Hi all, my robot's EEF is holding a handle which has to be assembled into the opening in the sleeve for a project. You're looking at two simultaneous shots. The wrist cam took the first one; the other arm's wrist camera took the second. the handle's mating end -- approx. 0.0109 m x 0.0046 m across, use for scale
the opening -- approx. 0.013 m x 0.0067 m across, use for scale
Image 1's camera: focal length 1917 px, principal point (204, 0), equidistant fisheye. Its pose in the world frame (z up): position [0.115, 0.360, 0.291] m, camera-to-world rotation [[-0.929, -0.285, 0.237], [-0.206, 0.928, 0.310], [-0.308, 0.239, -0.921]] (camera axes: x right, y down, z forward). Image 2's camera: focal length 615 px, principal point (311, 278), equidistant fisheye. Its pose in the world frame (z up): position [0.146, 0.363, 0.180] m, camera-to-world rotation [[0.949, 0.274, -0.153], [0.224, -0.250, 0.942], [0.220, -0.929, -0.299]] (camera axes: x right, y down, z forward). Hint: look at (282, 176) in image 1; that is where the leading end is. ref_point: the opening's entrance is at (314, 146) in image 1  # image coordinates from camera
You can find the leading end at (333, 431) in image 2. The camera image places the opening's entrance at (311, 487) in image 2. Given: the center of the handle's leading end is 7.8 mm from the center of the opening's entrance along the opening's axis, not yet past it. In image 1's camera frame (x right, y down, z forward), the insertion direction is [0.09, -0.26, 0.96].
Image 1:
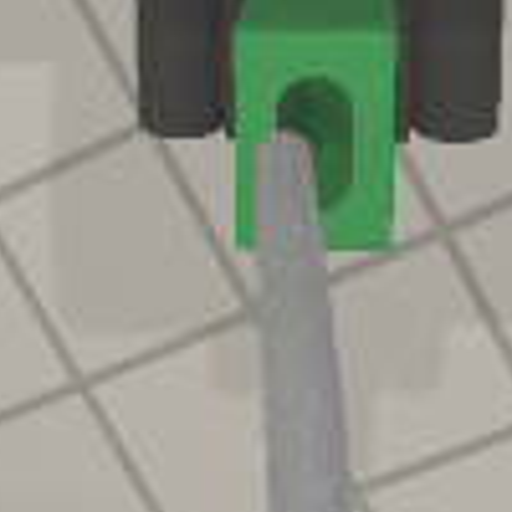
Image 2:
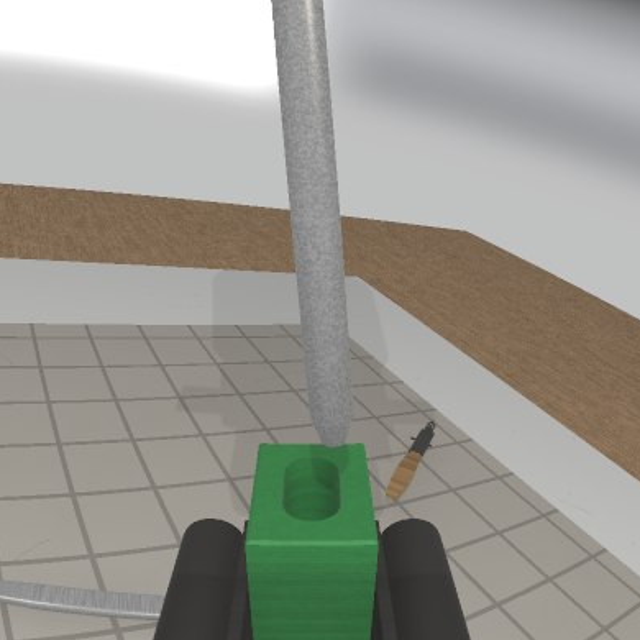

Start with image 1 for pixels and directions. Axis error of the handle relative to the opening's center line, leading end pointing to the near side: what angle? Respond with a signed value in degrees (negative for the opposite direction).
-0.9

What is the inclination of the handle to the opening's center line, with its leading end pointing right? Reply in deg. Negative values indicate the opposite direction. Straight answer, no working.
-4.7

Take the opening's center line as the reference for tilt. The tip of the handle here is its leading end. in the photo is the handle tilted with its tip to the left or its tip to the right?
left

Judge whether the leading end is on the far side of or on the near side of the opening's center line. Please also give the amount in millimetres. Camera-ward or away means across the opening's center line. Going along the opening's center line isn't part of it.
0 mm

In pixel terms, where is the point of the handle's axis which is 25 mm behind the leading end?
(292, 295)

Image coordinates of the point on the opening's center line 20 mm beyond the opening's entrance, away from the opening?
(304, 231)

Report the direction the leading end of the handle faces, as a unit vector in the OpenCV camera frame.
[0.01, -0.26, 0.97]

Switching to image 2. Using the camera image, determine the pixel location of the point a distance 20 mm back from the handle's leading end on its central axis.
(319, 261)

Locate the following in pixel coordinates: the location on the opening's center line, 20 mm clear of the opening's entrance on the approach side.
(311, 332)

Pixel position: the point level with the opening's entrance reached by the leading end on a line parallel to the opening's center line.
(332, 486)

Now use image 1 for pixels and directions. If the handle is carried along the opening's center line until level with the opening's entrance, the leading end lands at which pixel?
(286, 146)
